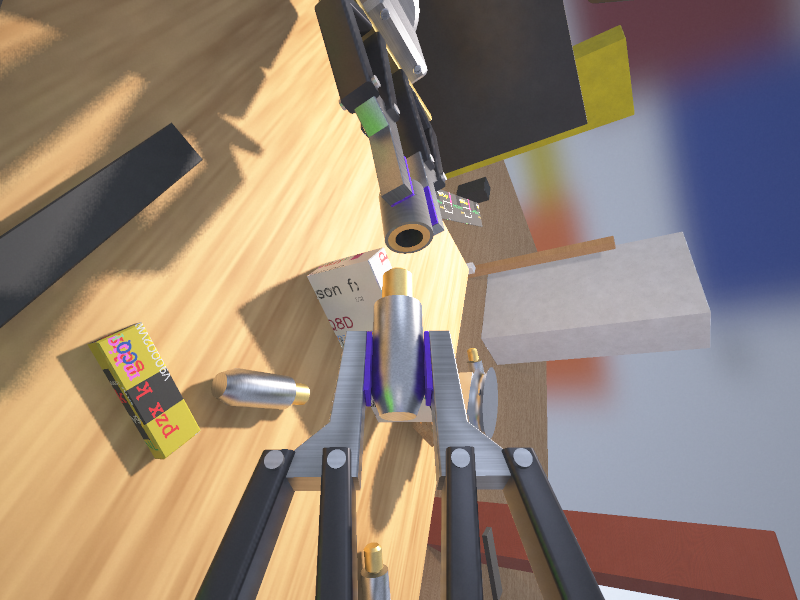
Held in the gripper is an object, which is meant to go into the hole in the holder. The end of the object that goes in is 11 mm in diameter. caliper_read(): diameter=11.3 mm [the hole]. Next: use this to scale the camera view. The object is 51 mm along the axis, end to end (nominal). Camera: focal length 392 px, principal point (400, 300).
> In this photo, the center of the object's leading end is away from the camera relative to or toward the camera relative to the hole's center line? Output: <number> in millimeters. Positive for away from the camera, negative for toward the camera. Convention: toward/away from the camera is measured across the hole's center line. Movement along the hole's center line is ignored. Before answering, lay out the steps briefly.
Tip at (397, 273), hole at (409, 238)
Gap along the axis ≈ 20.2 mm
Pushed straight in, it lands at (391, 230)
Its miss has a component of 10.5 px toward the camera
Scale that way ≈ 1.65 px/mm
Offset = 10.5 / 1.65 = 6.4 mm
Final answer: -6.4

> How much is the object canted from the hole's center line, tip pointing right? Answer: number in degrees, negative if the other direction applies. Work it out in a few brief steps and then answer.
Tip at (397, 273)
50 mm back along its center line: (398, 413)
If it were straight, that would be at (418, 411)
The difference has a component of 20.3 px left
At about 3.37 px/mm, that's 20.3 / 3.37 = 6.0 mm
Its back end leans asin(6.0 / 50) = 7° that way, so its tip points right
Final answer: 7

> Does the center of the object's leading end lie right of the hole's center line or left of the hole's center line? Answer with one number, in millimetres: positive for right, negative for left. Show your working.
Tip at (397, 273), hole at (409, 238)
Gap along the axis ≈ 20.2 mm
Pushed straight in, it lands at (391, 230)
Its miss has a component of 16.6 px left
Scale that way ≈ 2.54 px/mm
Offset = 16.6 / 2.54 = 6.5 mm
Final answer: -6.5
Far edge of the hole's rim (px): (410, 247)
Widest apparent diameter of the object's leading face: 21 px
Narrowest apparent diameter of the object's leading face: 12 px
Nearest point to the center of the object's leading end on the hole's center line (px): (416, 280)
